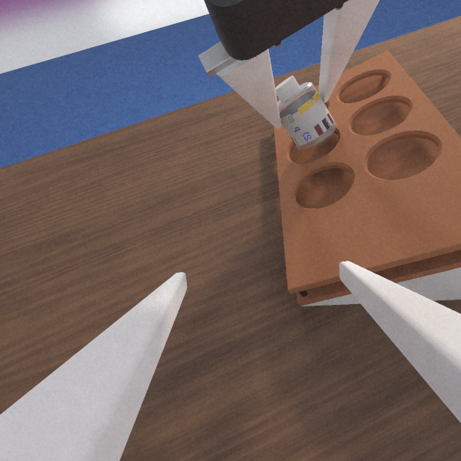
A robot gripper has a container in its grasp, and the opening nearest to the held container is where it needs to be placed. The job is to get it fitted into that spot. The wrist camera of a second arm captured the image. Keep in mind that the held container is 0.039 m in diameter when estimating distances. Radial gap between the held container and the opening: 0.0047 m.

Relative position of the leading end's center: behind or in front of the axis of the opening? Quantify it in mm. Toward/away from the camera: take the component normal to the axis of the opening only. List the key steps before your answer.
Leading end at (317, 138), opening at (312, 144)
Gap along the axis ≈ 5.1 mm
Pushed straight in, it lands at (319, 142)
Its miss has a component of 2.0 px toward the viewer
Scale that way ≈ 0.59 px/mm
Offset = 2.0 / 0.59 = 3.4 mm
Final answer: in front, 3.4 mm
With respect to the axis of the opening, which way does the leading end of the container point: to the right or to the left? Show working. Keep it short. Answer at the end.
Leading end at (317, 138)
50 mm back along its center line: (288, 91)
If it were straight, that would be at (296, 91)
The difference has a component of 7.5 px to the left
At about 1.26 px/mm, that's 7.5 / 1.26 = 6.0 mm
Its tail end leans asin(6.0 / 50) = 7° that way, so its leading end points to the right
Final answer: right
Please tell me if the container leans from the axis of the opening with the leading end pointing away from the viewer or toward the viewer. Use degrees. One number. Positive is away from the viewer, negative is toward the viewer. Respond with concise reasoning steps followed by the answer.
If it were straight, the container would be seen about 58° from end-on
It's seen about 73° from end-on
Its tail end leans 73 - 58 = 15° away from the viewer, so its leading end points toward the viewer
Final answer: -15
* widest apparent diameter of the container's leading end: 41 px
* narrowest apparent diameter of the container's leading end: 11 px
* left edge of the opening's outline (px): (288, 155)
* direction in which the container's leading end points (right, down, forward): [0.59, 0.73, 0.35]
